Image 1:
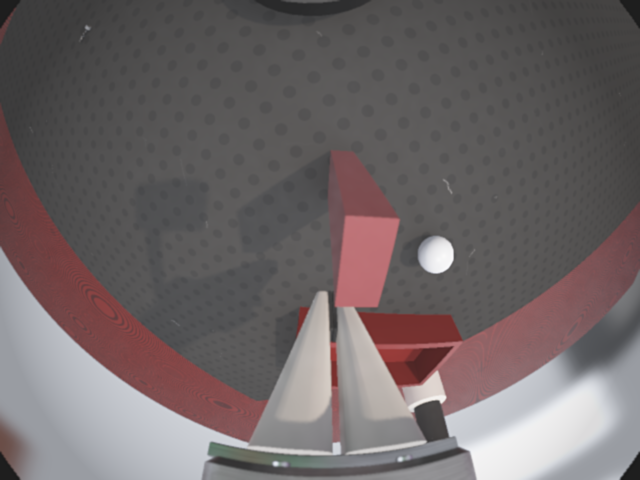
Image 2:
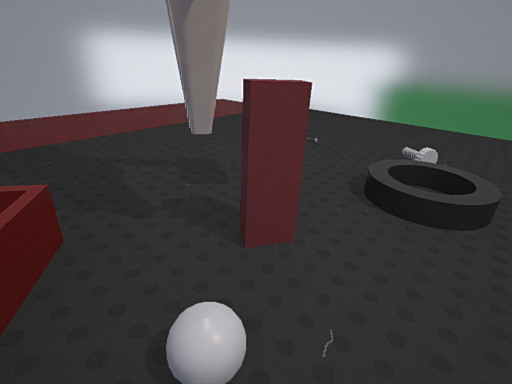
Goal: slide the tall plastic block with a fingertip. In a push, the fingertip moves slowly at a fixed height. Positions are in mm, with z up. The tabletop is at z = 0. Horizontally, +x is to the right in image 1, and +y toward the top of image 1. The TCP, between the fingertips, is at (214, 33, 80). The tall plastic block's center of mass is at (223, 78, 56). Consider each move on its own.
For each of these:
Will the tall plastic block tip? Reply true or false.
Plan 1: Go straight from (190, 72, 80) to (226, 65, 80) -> true
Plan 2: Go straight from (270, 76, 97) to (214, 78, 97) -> true
